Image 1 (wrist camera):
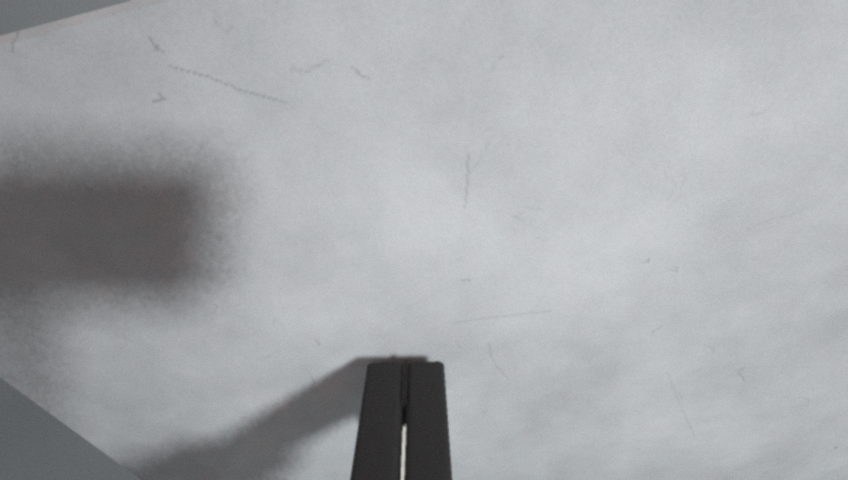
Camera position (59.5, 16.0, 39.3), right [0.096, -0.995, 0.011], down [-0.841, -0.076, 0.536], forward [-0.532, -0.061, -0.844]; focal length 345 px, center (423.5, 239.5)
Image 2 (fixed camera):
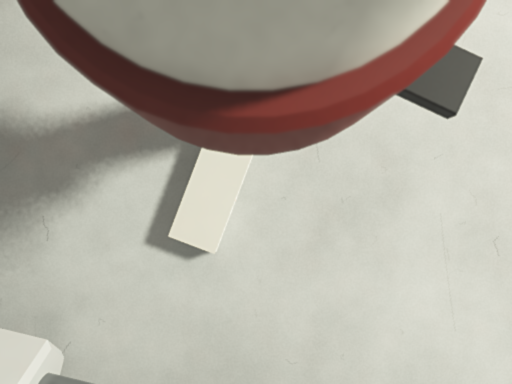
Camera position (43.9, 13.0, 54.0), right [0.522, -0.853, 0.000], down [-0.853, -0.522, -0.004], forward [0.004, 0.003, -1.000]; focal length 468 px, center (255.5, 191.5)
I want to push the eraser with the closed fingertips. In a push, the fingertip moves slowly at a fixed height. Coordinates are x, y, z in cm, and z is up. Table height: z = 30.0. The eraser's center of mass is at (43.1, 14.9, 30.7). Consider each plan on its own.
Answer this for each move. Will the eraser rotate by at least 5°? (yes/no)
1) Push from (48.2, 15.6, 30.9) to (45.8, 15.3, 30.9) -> no
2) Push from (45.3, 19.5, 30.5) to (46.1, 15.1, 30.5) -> yes
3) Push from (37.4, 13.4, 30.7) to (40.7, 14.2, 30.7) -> no
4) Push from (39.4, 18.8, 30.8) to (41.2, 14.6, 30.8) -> yes
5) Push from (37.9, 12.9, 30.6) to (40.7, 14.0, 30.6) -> no
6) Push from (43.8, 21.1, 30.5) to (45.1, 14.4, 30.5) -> yes
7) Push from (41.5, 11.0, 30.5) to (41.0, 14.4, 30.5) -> yes
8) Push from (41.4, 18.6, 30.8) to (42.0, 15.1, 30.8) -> yes
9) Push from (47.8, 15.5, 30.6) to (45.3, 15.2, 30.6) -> no
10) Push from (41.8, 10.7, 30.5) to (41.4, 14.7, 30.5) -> yes
